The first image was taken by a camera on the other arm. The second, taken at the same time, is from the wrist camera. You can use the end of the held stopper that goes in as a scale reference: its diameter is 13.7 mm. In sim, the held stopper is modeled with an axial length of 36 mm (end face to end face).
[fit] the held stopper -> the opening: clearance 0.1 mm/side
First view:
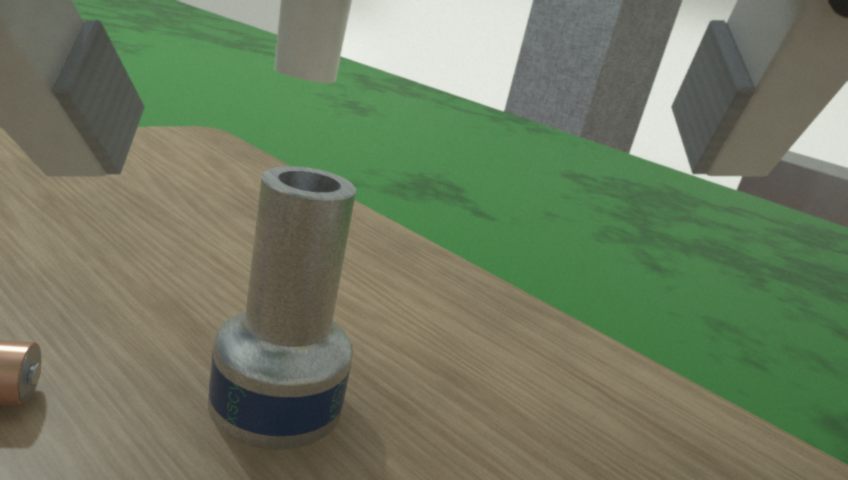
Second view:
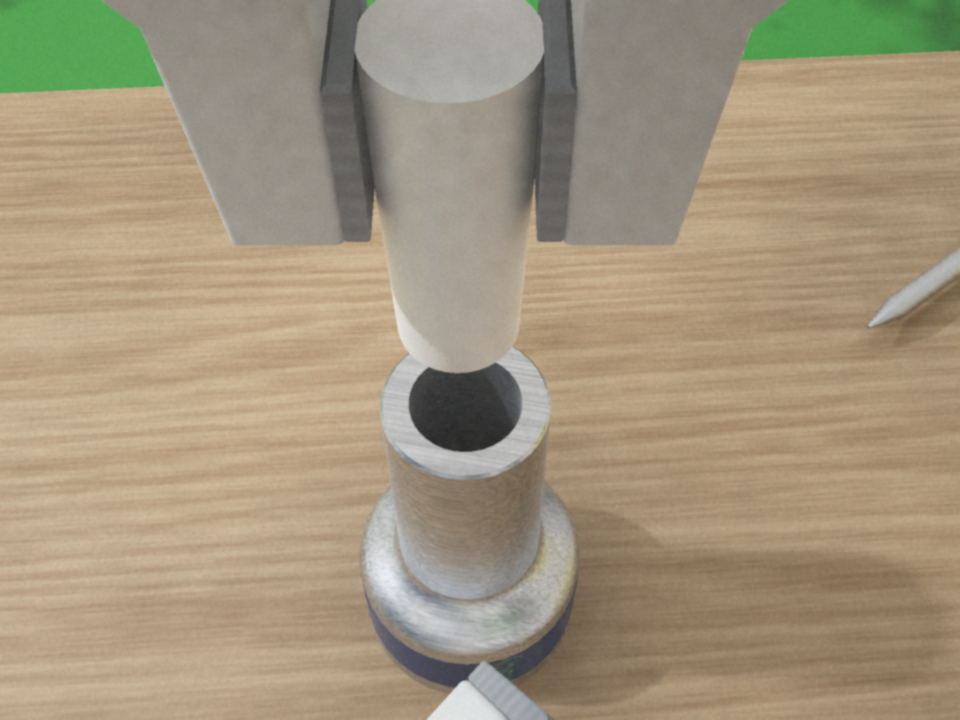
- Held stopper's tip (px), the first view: (305, 74)
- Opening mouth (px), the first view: (309, 181)
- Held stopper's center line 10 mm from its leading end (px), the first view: (312, 24)
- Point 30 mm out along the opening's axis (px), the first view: (330, 43)
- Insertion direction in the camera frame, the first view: [-0.21, 0.91, 0.37]
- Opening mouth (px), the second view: (465, 402)
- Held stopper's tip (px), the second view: (458, 322)
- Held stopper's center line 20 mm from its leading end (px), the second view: (454, 185)
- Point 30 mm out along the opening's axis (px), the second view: (461, 242)
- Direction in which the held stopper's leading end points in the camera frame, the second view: [0.00, 0.57, 0.82]
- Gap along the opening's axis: 23 mm
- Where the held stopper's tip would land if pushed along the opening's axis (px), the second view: (462, 437)
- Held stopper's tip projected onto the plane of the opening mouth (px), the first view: (290, 182)
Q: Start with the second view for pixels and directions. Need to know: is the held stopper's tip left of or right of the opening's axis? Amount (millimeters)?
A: 0 mm
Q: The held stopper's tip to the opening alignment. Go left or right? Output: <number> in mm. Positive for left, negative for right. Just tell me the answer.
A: 0
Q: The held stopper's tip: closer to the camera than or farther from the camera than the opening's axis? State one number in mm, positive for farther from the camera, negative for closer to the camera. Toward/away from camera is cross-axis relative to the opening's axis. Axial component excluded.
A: -5
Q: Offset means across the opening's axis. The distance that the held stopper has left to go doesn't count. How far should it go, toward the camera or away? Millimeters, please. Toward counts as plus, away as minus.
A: -5 mm
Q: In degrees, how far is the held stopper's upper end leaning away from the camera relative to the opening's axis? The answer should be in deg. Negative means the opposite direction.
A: 1
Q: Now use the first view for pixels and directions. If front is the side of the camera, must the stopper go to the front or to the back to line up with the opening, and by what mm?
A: To the back, 3 mm.
